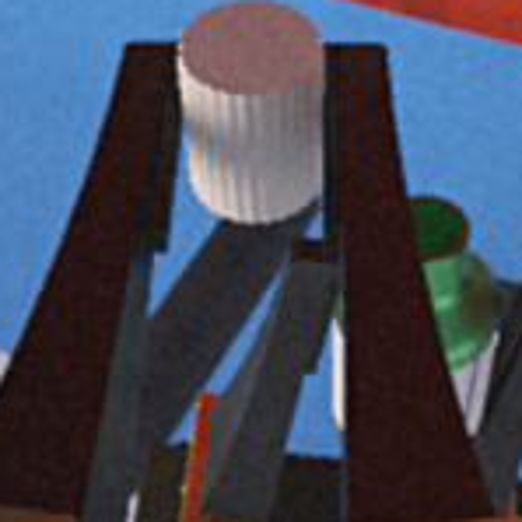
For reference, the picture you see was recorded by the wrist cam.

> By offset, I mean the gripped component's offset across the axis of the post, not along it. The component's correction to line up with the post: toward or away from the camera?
Toward

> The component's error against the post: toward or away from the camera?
Away

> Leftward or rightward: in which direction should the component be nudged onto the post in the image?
Rightward

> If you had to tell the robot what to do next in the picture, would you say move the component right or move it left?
I'd say move it right.

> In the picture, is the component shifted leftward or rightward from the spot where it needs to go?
It's shifted leftward.
